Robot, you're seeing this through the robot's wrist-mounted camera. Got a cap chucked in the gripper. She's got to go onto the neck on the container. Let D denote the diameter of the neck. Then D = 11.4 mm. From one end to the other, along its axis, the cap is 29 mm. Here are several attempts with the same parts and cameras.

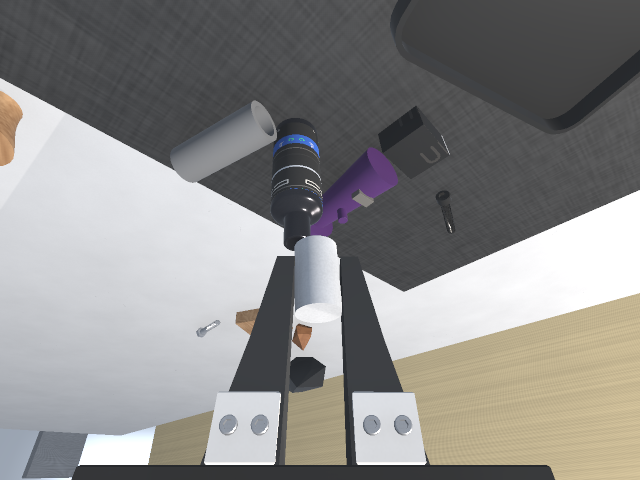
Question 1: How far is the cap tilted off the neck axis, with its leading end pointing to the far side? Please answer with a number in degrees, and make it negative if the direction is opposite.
0
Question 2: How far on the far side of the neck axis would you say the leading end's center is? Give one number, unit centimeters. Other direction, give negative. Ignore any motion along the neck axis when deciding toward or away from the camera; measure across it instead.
-0.18
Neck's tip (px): (297, 243)
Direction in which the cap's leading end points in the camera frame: [-0.05, -0.80, 0.60]
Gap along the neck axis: 0.33 cm

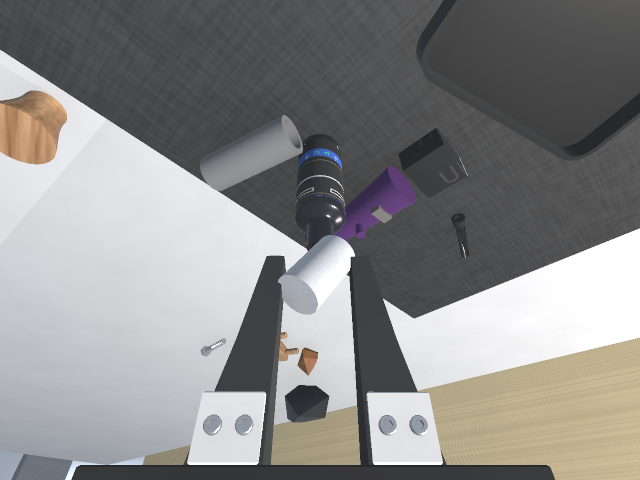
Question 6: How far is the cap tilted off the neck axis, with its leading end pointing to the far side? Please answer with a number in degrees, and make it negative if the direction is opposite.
15
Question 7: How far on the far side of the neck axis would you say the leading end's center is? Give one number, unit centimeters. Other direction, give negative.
-0.27
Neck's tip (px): (320, 248)
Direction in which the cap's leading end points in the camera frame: [0.51, -0.48, 0.71]
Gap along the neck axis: 0.48 cm

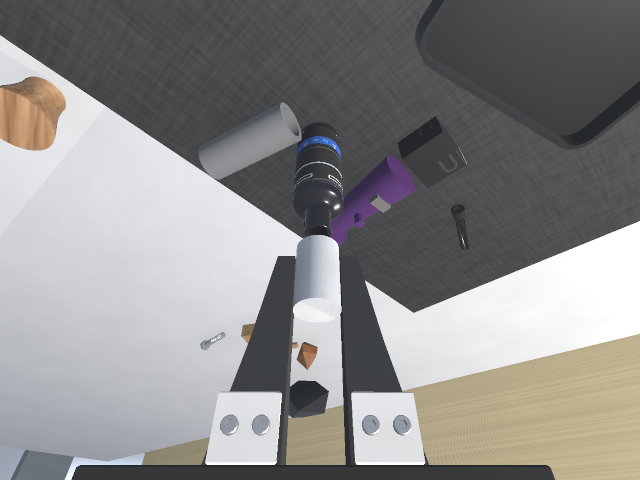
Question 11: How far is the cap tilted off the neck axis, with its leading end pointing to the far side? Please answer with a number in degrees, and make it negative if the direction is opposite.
0
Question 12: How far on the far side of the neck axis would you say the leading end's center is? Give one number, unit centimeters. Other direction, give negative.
0.00
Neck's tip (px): (317, 234)
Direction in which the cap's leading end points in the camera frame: [0.00, -0.74, 0.67]
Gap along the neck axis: 0.80 cm
